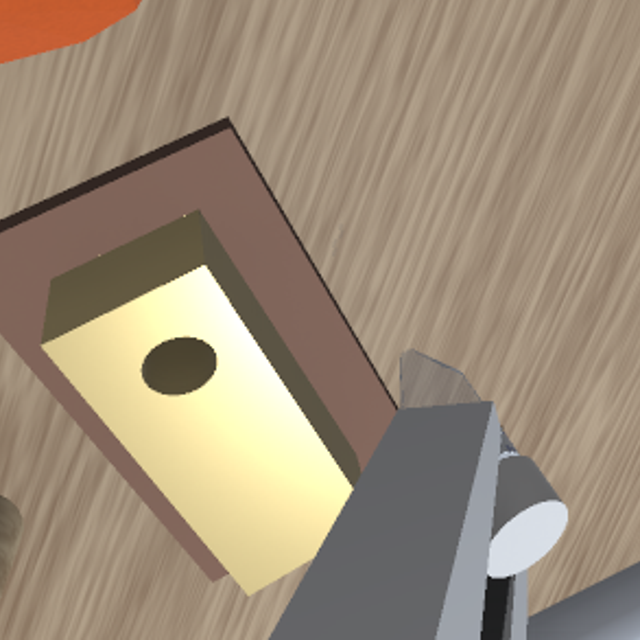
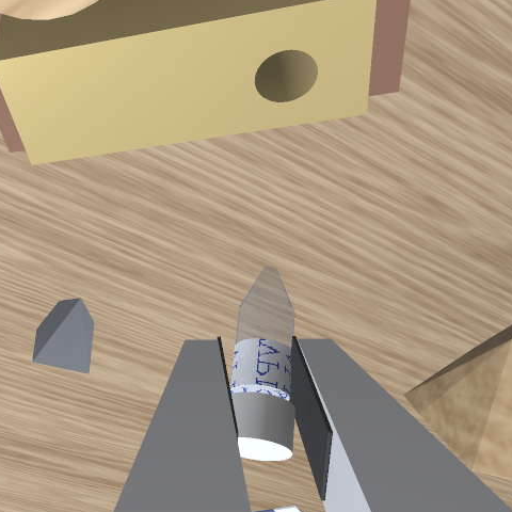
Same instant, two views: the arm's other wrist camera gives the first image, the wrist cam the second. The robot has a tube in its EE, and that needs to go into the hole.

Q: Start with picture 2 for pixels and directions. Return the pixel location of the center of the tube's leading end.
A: [270, 269]

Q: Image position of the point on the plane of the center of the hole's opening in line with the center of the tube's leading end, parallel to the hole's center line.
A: [260, 206]

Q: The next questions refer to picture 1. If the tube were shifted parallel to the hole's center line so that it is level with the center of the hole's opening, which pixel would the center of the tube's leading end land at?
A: [383, 294]

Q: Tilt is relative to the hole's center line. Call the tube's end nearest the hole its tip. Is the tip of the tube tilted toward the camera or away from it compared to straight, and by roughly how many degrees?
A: Toward the camera, 8.8°

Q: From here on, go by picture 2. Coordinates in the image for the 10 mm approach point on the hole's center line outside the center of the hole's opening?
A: [293, 111]

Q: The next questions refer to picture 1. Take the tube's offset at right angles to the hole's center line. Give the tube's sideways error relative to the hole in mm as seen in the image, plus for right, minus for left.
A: +33 mm

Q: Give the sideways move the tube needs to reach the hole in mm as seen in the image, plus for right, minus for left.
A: -33 mm

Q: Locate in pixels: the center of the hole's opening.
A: [180, 366]

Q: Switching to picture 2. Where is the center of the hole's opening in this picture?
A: [286, 77]

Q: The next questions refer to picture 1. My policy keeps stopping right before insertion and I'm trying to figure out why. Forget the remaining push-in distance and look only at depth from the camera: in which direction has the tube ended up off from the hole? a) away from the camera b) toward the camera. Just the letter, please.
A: b

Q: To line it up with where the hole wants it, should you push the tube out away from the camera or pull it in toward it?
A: Push out

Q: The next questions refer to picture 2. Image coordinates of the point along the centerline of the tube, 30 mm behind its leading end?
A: [258, 410]

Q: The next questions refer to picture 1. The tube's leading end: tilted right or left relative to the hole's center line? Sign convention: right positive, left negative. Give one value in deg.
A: -9.9

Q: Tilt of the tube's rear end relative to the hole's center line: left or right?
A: Right

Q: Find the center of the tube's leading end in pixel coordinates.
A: [407, 355]

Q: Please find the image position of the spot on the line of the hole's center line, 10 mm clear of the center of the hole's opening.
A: [182, 405]
